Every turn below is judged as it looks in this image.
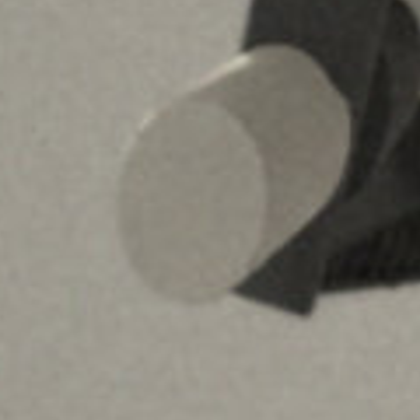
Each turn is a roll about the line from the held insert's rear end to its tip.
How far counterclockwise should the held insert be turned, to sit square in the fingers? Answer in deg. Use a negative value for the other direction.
-7.1
